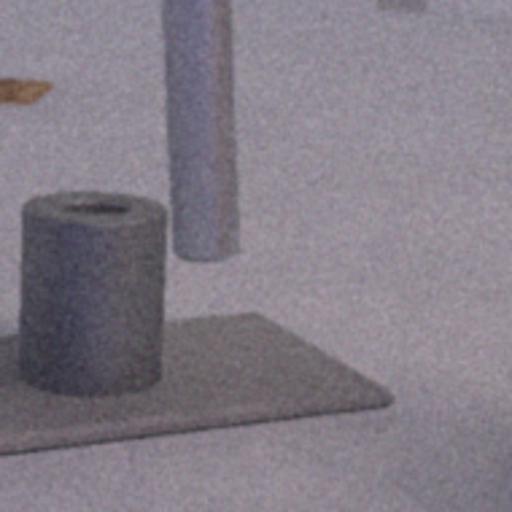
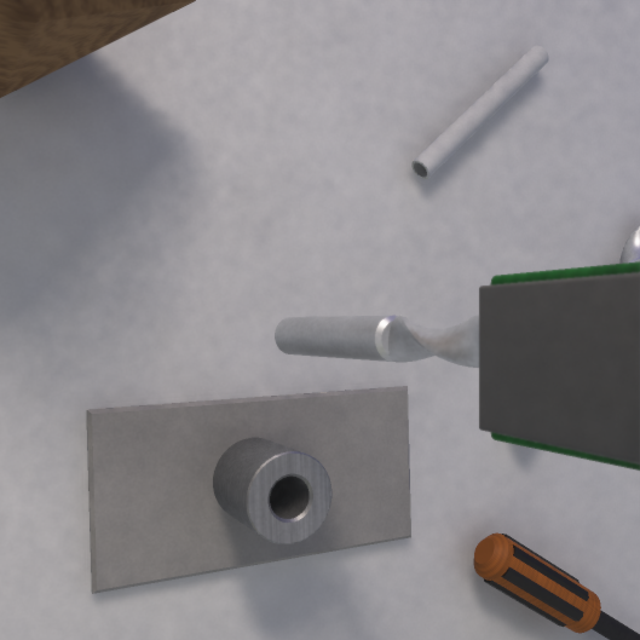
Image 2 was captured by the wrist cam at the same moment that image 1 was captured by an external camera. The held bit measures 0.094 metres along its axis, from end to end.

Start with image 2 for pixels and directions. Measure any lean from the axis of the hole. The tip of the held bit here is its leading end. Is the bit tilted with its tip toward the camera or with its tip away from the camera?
It's tilted 5.1° with its tip toward the camera.
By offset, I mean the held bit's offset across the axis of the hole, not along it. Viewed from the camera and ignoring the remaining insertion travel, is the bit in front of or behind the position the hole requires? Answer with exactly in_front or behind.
in_front
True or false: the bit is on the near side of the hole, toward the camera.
True
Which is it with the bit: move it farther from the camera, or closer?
Move it farther from the camera, 12 mm.
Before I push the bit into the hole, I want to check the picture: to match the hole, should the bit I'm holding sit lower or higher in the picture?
lower
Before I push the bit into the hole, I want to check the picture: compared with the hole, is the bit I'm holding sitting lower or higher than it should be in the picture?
higher
